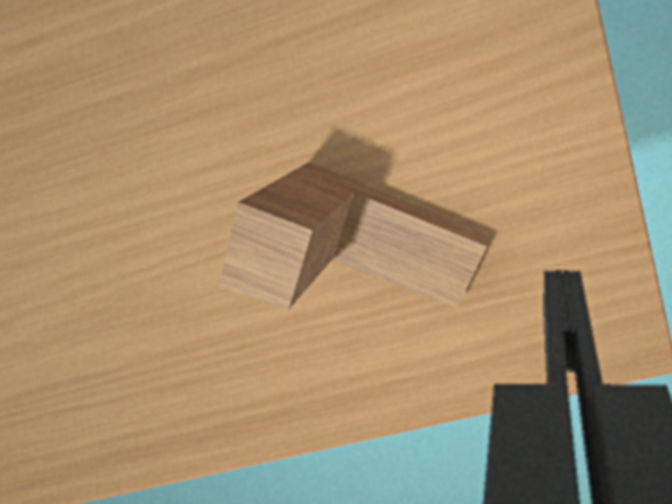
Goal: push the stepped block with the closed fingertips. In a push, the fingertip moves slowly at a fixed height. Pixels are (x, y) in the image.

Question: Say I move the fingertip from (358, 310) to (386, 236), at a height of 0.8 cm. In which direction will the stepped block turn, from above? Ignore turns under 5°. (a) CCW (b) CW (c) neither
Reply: a
